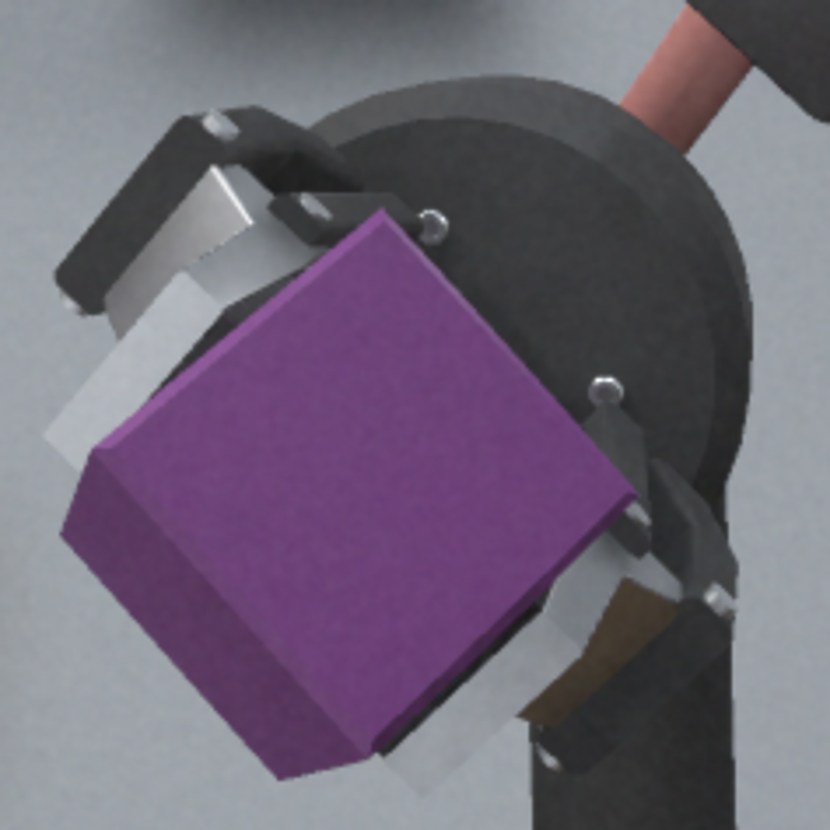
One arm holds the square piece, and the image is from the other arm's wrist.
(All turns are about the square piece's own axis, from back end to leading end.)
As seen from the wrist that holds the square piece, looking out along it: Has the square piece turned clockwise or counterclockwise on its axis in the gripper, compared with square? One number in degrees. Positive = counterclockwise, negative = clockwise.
4
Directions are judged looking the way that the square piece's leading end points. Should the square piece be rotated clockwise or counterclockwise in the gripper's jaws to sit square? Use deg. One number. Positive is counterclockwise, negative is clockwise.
-4
